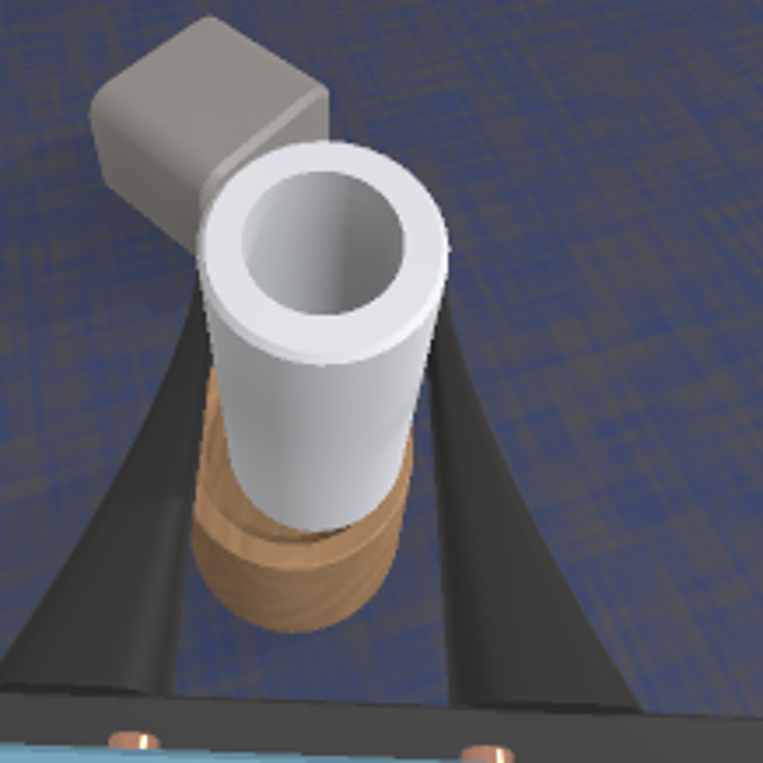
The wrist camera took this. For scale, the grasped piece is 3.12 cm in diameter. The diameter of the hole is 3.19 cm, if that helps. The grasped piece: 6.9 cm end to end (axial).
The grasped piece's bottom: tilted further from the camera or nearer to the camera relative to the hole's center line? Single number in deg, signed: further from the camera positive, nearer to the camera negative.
6
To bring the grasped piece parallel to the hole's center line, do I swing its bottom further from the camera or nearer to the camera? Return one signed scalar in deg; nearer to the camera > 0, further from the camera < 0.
6
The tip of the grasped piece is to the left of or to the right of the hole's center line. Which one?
right
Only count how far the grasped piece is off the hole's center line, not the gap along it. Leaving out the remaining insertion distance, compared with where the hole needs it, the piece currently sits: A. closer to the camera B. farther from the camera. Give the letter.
A
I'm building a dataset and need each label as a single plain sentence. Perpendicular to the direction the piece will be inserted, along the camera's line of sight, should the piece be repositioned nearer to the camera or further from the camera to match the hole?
It should be repositioned further from the camera.
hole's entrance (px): (293, 439)
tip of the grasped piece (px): (316, 435)
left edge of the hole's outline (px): (206, 439)
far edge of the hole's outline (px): (295, 359)
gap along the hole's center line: 0.46 cm
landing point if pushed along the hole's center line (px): (315, 447)
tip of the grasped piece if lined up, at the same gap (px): (293, 428)
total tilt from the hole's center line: 6°
